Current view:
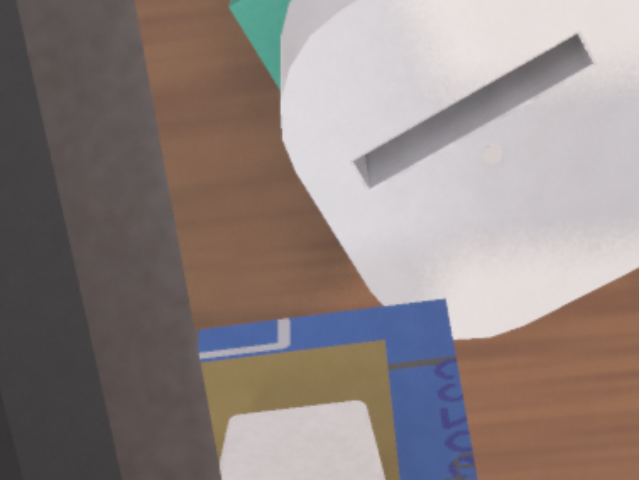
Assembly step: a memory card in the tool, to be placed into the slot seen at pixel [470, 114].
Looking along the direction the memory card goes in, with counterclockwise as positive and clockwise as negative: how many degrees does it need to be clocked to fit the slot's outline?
23°
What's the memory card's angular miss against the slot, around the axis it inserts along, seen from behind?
23 degrees clockwise
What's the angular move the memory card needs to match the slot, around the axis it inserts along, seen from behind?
23 degrees counterclockwise
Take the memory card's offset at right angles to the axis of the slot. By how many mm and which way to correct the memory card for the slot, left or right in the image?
18 mm right
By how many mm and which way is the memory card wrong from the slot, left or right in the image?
18 mm left
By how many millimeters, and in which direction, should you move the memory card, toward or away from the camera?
3 mm toward the camera
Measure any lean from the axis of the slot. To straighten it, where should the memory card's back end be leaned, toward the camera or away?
It should be leaned toward the camera.
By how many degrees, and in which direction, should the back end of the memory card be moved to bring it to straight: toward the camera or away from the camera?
5°, toward the camera
